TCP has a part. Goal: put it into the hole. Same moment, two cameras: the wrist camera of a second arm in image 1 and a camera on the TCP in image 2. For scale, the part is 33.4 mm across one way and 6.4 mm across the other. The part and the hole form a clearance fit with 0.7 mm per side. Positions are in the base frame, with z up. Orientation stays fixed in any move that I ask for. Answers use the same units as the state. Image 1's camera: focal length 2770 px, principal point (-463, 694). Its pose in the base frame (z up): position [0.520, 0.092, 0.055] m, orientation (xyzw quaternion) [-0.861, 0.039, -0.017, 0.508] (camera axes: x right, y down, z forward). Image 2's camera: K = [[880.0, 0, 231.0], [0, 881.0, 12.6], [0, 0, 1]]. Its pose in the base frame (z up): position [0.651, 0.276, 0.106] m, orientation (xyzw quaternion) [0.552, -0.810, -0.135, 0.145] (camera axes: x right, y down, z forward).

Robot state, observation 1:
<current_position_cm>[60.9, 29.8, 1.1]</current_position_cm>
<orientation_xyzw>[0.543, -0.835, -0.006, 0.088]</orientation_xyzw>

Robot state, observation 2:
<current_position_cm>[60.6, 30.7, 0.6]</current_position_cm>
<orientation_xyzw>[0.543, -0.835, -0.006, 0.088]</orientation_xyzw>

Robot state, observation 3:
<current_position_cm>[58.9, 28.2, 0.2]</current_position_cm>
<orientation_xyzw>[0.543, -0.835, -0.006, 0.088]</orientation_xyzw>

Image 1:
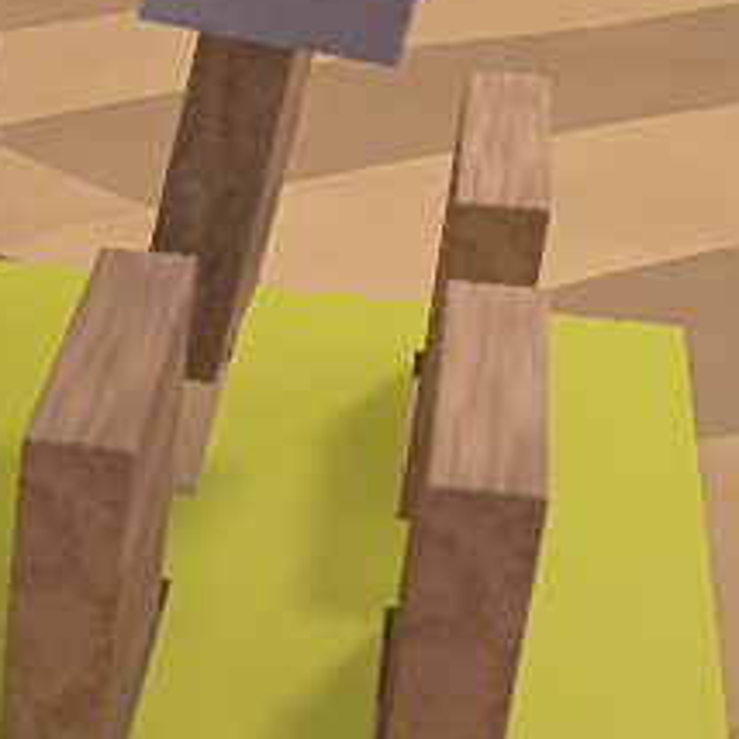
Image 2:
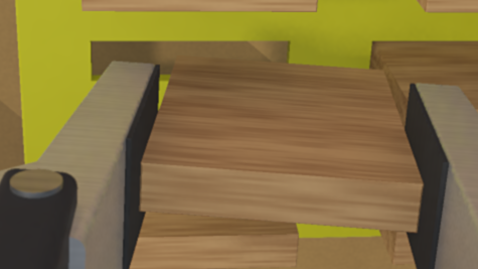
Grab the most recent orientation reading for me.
[0.543, -0.835, -0.006, 0.088]
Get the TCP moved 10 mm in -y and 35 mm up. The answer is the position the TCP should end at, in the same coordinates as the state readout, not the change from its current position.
[58.9, 27.2, 3.7]
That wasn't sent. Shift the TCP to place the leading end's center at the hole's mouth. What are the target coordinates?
[59.2, 29.6, -1.0]
